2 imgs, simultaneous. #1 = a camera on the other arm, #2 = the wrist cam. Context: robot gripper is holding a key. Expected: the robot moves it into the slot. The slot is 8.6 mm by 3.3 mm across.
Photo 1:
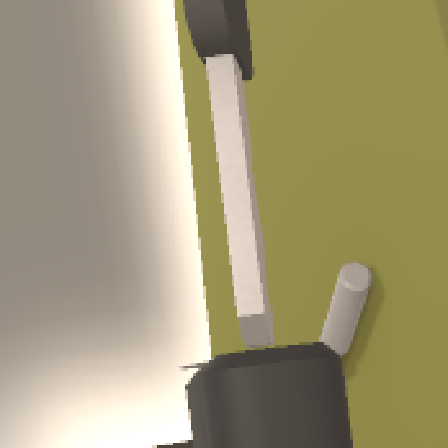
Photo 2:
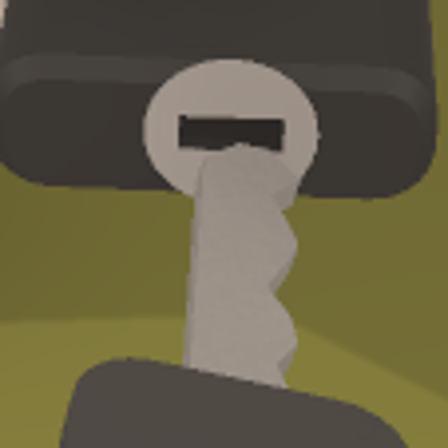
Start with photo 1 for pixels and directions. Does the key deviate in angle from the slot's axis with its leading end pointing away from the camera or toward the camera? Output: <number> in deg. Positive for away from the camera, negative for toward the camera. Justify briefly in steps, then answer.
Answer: Leading end at (259, 346)
30 mm back along its center line: (223, 55)
If it were straight, that would be at (223, 55)
The difference has a component of 0.0 px away from the camera
At about 2.65 px/mm, that's 0.0 / 2.65 = 0.0 mm
Its rear end leans asin(0.0 / 30) = 0° that way
Answer: 0
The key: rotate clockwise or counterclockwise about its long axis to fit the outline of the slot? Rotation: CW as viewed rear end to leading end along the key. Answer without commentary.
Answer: counterclockwise
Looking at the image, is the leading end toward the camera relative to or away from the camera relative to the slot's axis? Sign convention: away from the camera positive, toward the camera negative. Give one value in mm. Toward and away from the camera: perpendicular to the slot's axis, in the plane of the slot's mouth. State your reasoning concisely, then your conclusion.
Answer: Photo 1: leading end at (259, 346), slot at (248, 360)
Photo 2: leading end at (250, 160), slot at (231, 134)
Let g be the gap along the axis, d the offset away from photo 1's camera, and s the offset to the right in photo 1
s ≈ 1.3 mm
In photo 1 it looks 1.3 mm out along the axis: 1.0 g - 0.05 d = 1.3
In photo 2 it looks 1.7 mm across the axis (right is positive): 1.0 d - 0.09 s = 1.7
Solving: g = 1.4 mm, d = 1.8 mm
Answer: 1.8
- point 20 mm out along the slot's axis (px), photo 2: (222, 289)
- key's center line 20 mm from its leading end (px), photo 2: (243, 318)
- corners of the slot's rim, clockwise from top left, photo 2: (177, 115), (285, 119), (283, 152), (177, 148)
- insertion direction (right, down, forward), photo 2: [0.03, -0.69, 0.72]
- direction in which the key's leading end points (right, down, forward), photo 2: [0.03, -0.69, 0.72]
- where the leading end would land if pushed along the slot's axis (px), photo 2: (250, 150)
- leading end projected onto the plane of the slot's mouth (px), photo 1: (260, 359)
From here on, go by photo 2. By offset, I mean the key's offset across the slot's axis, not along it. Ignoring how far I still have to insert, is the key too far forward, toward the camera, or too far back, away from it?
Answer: It's too far back.
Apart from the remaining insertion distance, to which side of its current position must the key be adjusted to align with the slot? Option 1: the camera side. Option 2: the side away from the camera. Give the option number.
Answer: 1
